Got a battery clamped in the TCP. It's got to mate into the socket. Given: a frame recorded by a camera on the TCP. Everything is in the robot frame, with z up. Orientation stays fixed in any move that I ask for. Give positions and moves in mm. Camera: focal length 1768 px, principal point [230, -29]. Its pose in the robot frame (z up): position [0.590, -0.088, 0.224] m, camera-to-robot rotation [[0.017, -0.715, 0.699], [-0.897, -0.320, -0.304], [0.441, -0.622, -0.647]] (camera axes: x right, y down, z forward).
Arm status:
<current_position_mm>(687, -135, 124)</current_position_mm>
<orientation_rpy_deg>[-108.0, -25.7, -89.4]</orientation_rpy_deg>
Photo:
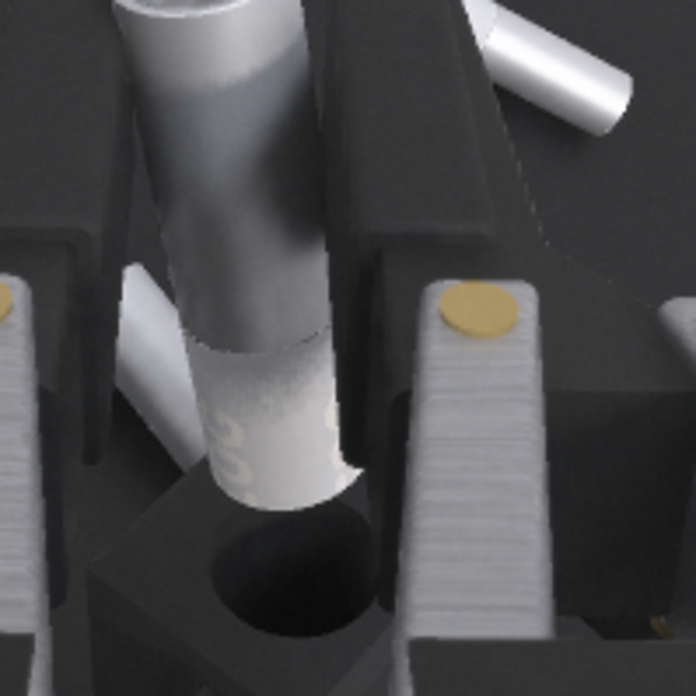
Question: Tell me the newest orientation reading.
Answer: [-108.0, -25.7, -89.4]
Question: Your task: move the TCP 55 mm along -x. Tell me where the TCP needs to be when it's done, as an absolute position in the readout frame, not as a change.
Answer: (632, -135, 124)
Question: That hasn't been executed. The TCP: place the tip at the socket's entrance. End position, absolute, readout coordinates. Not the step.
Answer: (683, -141, 114)
